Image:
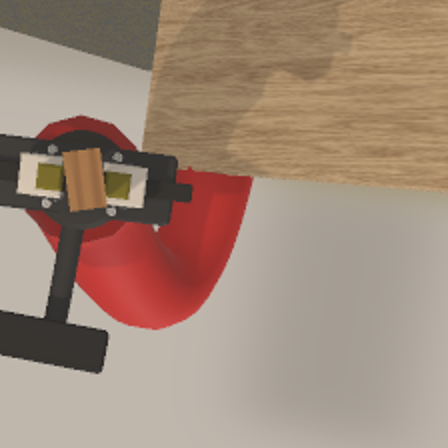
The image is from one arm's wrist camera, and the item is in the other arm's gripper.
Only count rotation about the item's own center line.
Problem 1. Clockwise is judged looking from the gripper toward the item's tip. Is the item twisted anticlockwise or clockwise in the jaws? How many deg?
clockwise, 14°
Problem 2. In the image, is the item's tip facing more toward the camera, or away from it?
toward
